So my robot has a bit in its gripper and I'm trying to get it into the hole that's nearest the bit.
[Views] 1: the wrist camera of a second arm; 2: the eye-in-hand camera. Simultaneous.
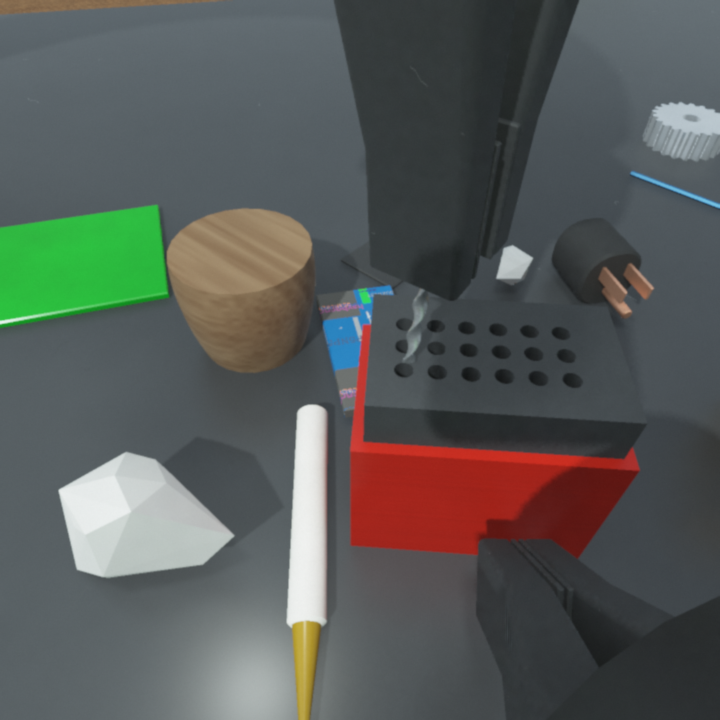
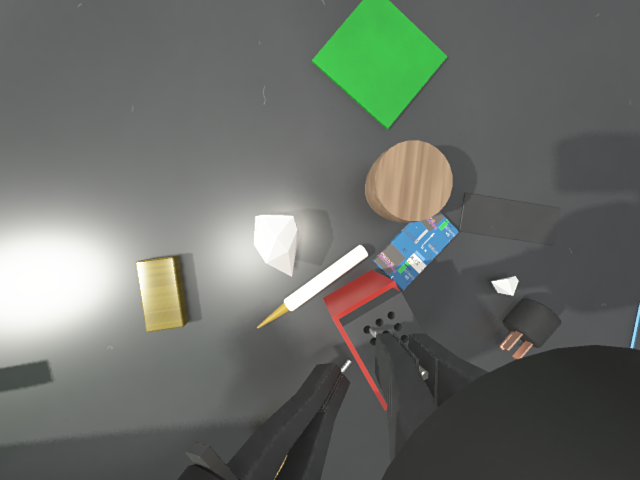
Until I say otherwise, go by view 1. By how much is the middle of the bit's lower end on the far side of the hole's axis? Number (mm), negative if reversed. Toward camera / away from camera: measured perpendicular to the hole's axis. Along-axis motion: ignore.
1.9
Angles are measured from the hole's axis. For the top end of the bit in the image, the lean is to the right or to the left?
right
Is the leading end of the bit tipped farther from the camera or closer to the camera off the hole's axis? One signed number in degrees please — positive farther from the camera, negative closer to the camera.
-7
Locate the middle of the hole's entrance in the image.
[403, 370]
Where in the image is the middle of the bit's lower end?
[408, 361]
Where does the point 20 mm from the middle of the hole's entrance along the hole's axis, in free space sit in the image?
[409, 311]
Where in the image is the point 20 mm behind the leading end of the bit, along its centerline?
[422, 296]
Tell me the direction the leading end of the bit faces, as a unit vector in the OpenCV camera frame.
[-0.10, 0.76, 0.65]
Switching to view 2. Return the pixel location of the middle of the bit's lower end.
[371, 330]
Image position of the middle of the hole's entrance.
[367, 329]
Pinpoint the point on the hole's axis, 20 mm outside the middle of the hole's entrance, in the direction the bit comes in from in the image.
[377, 342]
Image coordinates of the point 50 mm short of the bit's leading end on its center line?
[418, 369]
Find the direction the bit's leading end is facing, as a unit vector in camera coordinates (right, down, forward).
[-0.24, -0.04, 0.97]
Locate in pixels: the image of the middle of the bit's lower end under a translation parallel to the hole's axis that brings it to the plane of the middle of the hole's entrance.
[370, 329]
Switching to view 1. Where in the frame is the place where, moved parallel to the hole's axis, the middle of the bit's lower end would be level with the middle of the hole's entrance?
[408, 365]
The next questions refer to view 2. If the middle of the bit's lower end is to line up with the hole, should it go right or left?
left
